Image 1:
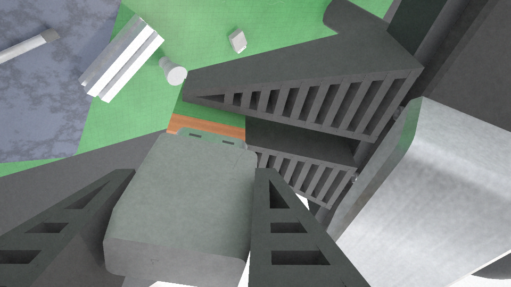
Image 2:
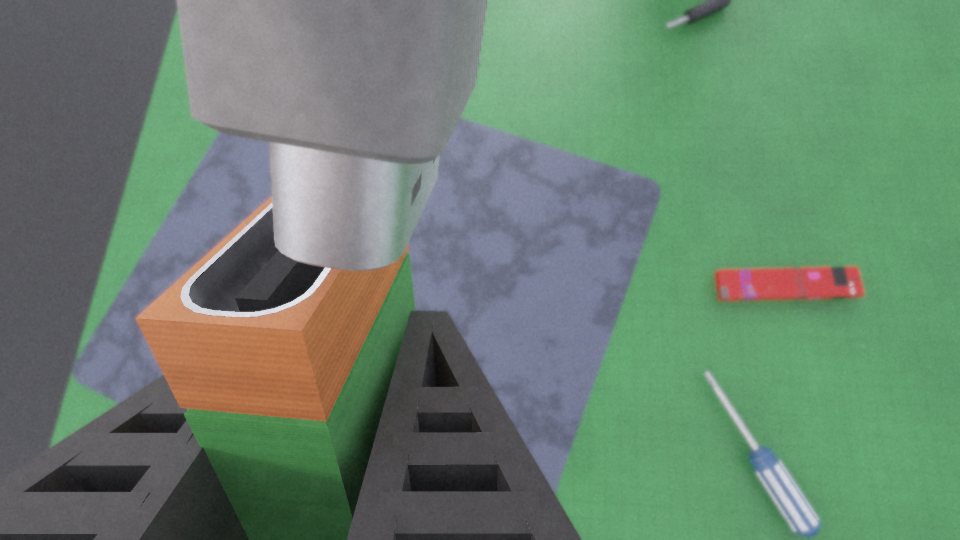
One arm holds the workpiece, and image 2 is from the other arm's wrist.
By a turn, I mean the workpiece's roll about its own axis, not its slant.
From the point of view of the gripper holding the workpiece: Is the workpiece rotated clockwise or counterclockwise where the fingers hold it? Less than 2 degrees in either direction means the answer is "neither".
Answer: clockwise
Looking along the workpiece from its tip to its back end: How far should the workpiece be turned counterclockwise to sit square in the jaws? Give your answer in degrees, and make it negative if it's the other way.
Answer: -15
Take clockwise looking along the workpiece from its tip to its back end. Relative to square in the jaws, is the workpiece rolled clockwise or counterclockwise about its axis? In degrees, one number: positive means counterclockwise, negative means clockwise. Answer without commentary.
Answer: 15
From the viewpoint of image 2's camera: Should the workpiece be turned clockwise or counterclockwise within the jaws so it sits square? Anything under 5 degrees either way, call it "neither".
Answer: counterclockwise
